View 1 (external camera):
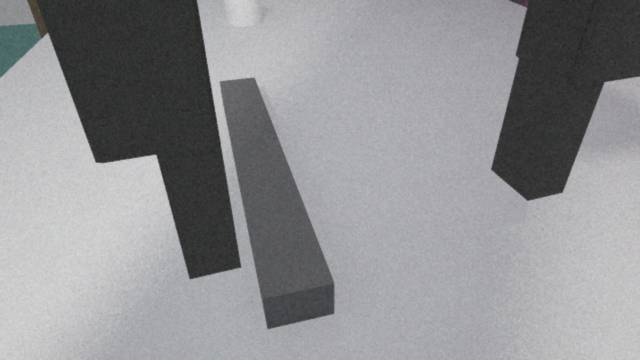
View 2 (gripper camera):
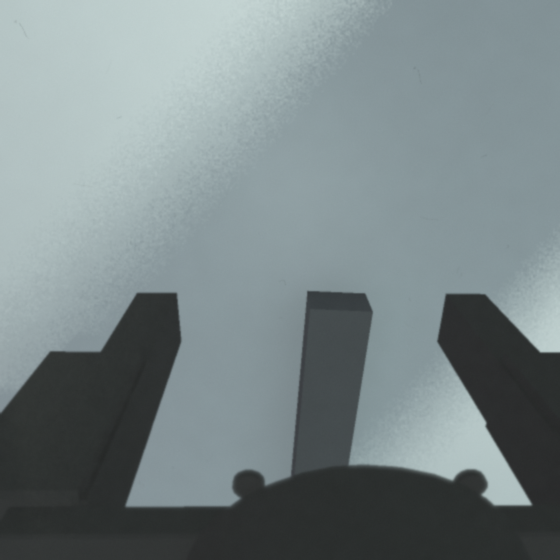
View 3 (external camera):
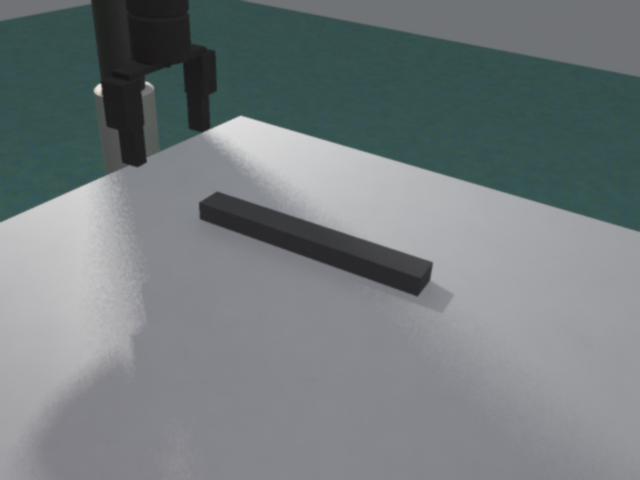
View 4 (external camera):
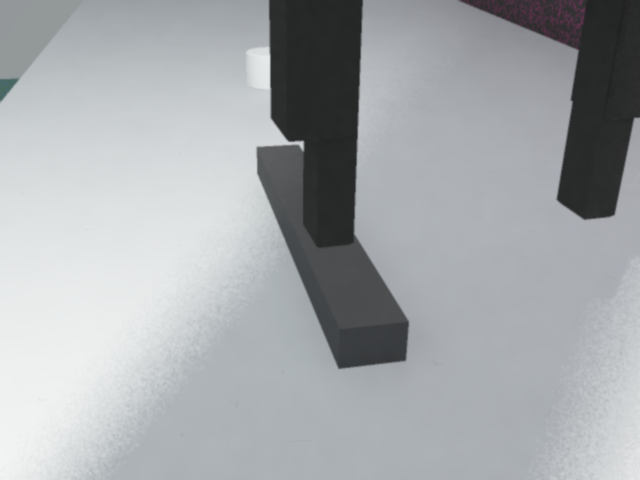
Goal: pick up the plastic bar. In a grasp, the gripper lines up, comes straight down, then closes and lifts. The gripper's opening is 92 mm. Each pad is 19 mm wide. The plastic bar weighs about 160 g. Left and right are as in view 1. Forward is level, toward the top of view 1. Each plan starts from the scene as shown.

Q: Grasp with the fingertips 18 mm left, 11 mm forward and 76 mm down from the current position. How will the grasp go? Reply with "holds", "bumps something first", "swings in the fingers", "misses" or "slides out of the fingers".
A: misses

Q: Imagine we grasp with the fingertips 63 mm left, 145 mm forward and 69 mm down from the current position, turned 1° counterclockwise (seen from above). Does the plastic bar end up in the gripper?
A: Yes.

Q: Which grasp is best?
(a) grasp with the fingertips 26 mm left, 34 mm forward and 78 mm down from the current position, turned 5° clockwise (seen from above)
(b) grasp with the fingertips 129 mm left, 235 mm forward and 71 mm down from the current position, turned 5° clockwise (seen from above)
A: (a)

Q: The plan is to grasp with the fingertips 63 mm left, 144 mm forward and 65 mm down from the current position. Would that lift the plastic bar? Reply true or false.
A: true

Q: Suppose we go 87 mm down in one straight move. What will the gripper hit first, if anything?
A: The table

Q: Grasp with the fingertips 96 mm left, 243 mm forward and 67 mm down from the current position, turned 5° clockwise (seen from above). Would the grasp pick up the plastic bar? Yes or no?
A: Yes

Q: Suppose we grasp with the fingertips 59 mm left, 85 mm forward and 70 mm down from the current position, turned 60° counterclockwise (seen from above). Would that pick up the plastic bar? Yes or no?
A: No

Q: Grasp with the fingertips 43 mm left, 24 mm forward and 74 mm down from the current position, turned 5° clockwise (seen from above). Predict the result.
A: It's held firmly, and lifts cleanly.

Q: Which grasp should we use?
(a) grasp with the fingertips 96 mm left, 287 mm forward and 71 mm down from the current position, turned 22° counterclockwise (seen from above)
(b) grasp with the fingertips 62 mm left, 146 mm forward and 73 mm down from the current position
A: (b)
